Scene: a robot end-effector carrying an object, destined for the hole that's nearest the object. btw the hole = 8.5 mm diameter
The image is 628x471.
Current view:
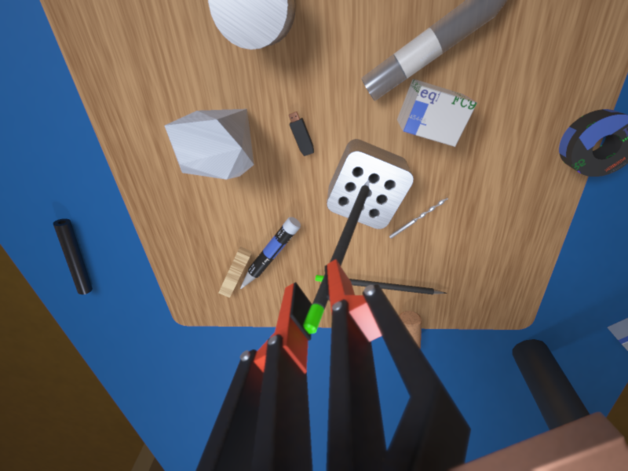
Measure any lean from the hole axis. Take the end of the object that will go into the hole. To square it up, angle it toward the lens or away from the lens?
Away from the lens
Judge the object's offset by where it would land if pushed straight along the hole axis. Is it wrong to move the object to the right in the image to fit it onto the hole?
No
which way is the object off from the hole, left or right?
left
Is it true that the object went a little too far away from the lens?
No
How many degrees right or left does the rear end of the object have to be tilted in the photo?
15.4° right.
